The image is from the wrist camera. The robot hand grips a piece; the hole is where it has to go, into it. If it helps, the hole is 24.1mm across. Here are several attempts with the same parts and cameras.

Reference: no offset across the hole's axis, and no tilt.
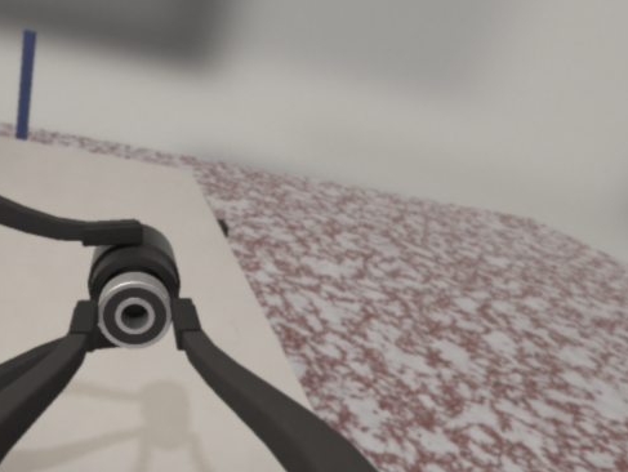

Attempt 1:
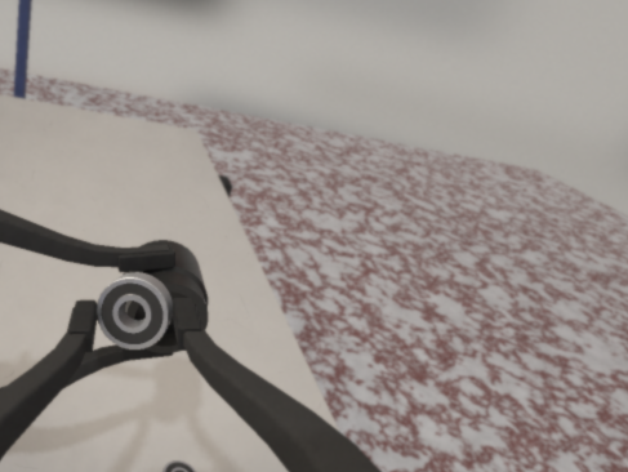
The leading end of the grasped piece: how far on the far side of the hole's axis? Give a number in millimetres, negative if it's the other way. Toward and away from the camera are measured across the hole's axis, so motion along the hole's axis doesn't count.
-14.9

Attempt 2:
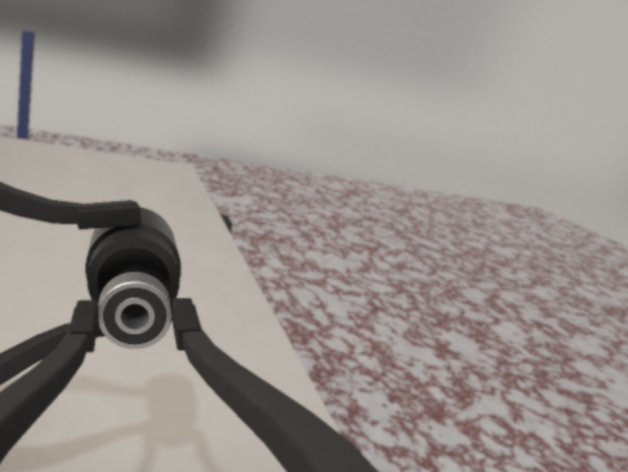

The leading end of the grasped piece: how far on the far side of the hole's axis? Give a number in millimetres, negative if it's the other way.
7.7

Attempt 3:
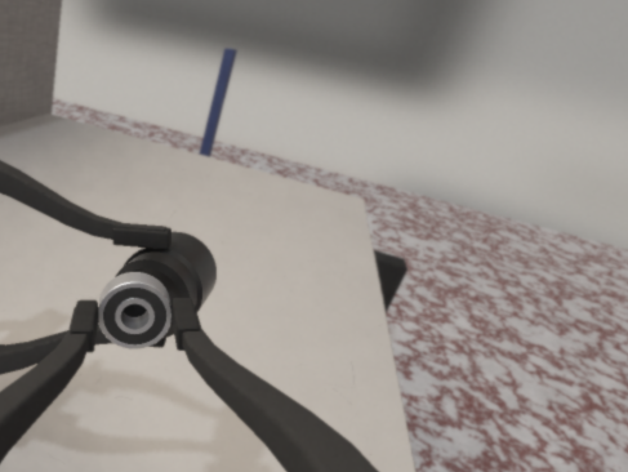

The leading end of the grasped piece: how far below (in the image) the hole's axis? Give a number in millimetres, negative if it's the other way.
-4.0

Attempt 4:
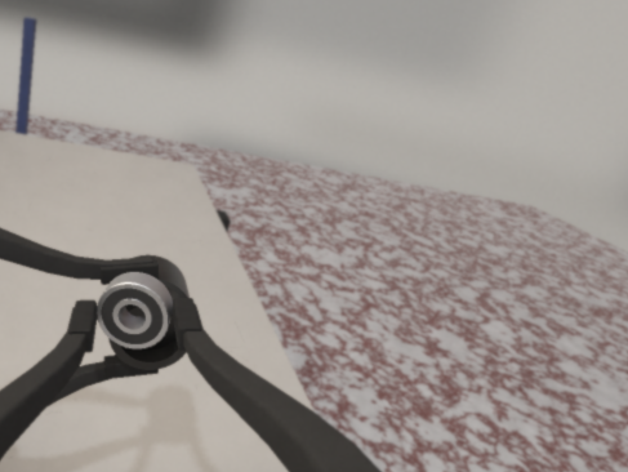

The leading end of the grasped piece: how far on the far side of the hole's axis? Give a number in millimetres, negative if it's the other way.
-16.0

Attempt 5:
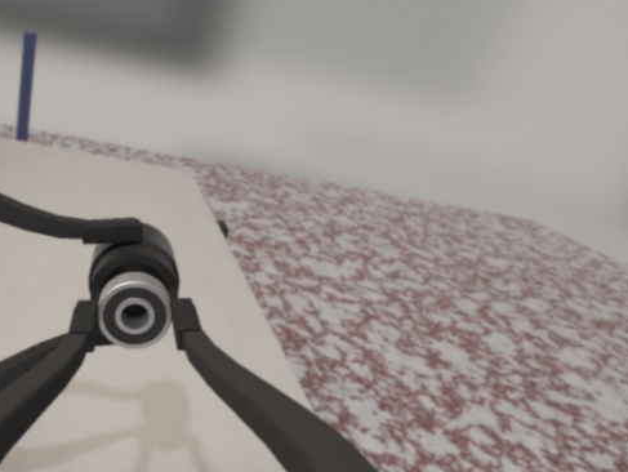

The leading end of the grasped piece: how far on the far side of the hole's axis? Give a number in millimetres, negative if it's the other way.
0.0

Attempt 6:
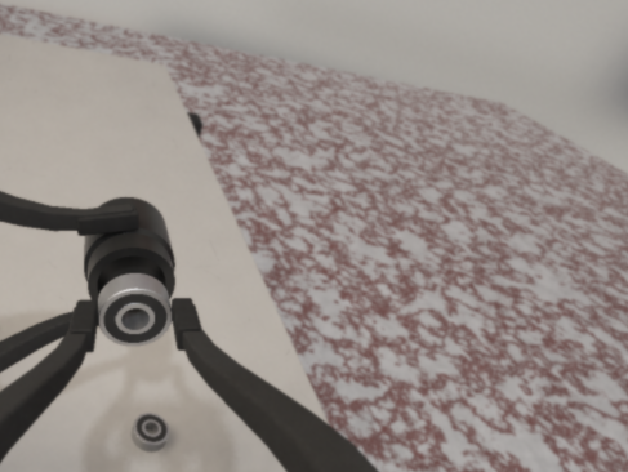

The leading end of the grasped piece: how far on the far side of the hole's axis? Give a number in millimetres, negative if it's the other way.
-0.2

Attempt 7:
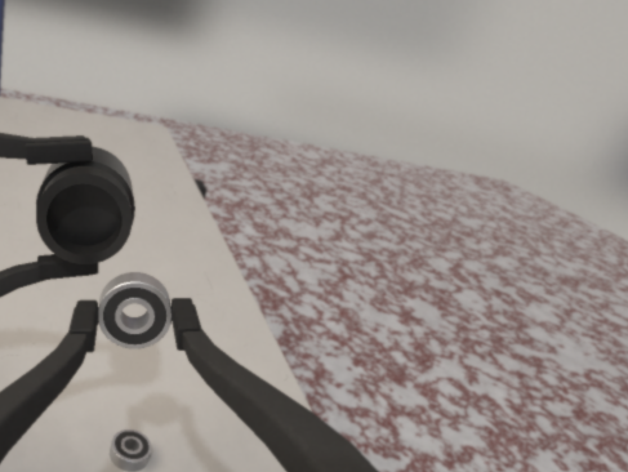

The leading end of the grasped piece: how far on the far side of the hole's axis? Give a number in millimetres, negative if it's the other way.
27.1
